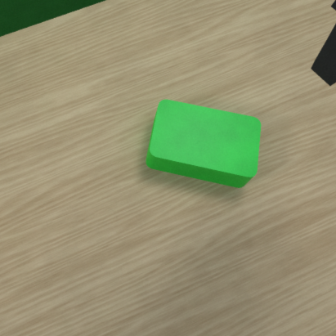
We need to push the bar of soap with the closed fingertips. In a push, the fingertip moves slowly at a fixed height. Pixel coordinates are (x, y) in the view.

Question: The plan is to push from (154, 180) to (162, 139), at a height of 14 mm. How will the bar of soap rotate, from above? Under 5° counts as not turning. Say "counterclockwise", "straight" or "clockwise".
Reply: clockwise
